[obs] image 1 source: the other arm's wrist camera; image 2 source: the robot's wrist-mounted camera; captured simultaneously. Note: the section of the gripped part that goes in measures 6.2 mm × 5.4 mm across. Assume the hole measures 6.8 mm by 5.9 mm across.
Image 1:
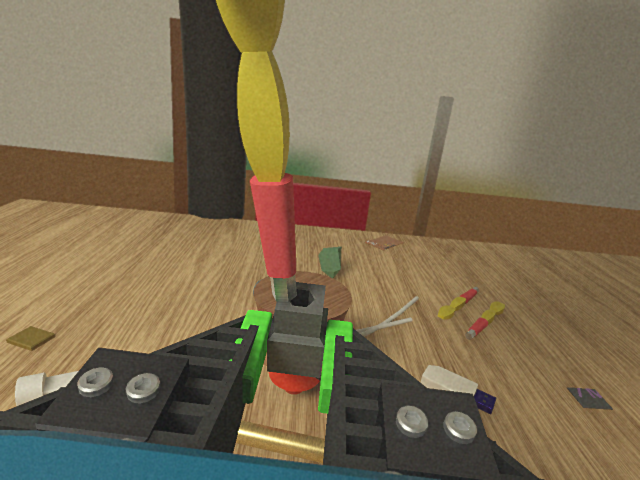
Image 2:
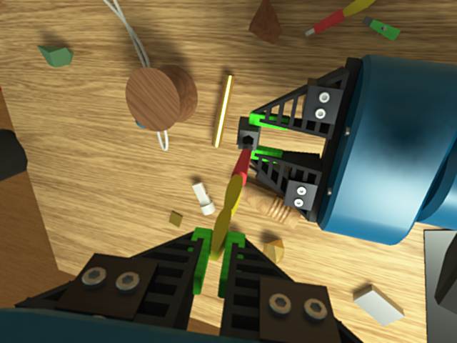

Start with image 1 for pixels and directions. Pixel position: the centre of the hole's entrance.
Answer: (301, 296)

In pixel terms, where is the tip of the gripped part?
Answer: (284, 295)

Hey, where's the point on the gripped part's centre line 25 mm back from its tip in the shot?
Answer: (274, 203)

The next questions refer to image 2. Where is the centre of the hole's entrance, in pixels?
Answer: (247, 140)

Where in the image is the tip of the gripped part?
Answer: (248, 148)

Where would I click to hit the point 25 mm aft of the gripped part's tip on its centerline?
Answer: (240, 172)

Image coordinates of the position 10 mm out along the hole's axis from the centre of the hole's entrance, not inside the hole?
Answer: (247, 147)

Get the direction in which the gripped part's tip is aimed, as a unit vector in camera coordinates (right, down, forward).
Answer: [0.20, -0.54, 0.82]

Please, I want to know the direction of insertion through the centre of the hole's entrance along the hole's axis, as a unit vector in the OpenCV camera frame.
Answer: [0.09, -0.43, 0.90]

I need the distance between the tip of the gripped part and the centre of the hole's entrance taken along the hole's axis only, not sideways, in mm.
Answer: 0.6

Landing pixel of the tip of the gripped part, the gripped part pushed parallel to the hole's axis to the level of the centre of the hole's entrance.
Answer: (248, 147)

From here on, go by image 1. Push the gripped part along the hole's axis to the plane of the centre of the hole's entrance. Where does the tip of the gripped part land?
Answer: (284, 297)

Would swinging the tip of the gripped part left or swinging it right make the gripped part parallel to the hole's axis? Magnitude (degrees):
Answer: 7° left

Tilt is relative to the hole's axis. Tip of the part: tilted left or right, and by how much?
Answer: Right by 7°

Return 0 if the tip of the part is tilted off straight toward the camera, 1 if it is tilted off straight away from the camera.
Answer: 0

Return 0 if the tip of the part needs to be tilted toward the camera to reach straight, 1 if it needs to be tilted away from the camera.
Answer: 1

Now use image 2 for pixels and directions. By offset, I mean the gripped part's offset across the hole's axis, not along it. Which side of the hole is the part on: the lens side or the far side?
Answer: the far side
